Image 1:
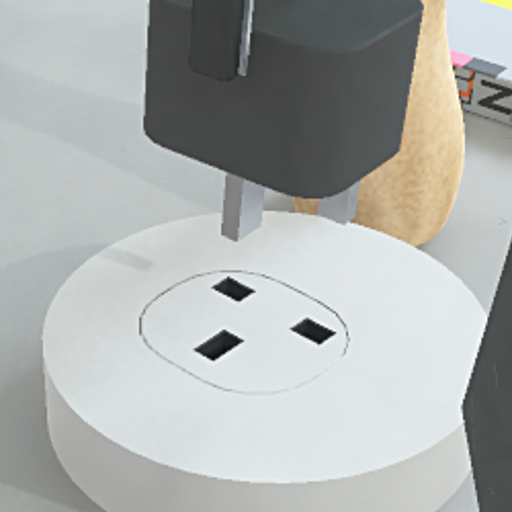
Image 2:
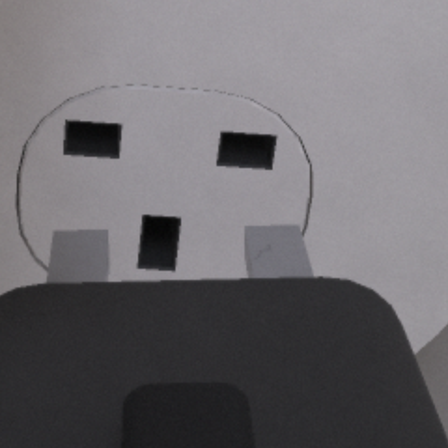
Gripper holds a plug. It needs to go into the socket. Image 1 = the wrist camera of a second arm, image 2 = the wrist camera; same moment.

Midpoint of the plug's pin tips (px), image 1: [262, 217]
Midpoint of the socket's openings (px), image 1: [242, 329]
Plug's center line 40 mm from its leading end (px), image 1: [283, 22]
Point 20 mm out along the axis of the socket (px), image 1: [247, 248]
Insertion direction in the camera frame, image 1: [0.03, 0.73, 0.68]
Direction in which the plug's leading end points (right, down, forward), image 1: [-0.02, 0.76, 0.65]
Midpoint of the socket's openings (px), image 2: [163, 201]
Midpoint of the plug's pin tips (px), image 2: [177, 308]
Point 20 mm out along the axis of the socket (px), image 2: [166, 296]
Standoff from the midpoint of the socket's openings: 25.9 mm
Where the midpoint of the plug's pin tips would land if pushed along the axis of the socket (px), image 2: [171, 182]
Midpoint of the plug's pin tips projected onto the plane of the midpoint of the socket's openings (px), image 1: [256, 324]
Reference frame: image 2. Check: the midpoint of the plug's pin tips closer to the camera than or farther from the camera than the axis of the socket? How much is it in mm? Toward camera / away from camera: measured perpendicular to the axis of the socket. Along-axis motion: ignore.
Closer, 3.2 mm
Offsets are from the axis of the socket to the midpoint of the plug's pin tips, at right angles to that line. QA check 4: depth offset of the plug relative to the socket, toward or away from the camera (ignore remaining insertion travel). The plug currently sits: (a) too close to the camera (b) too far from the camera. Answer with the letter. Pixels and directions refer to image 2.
a
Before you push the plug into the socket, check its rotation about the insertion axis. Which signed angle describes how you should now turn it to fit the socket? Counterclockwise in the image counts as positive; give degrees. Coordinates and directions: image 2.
-6°
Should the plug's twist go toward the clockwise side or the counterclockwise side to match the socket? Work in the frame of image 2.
clockwise
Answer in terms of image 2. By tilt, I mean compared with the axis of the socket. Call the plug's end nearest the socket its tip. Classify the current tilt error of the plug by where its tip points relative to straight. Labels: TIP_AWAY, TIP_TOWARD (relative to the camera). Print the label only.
TIP_AWAY
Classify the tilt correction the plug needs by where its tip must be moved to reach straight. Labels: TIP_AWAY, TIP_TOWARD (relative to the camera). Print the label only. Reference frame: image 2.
TIP_TOWARD
